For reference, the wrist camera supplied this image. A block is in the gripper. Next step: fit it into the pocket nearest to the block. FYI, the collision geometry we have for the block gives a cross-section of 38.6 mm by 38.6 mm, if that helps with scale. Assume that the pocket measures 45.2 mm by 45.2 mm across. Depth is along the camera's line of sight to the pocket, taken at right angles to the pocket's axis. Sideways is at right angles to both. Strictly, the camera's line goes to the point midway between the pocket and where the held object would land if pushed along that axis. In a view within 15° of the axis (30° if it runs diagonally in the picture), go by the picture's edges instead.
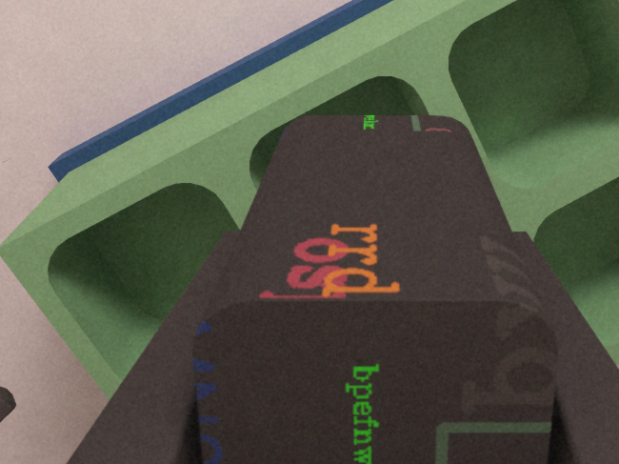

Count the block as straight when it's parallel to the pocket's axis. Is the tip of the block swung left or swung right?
It's swung right.
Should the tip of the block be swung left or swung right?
It should be swung left.
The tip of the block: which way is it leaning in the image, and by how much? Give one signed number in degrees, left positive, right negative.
-10°
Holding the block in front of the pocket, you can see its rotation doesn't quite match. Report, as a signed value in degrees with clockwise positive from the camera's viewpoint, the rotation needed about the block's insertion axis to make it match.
-27 degrees
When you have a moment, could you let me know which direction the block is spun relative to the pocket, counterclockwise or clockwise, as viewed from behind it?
Clockwise
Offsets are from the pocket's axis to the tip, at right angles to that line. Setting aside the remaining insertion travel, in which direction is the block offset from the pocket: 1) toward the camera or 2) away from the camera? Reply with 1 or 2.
1
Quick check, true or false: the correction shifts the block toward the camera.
False
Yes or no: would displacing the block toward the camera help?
No
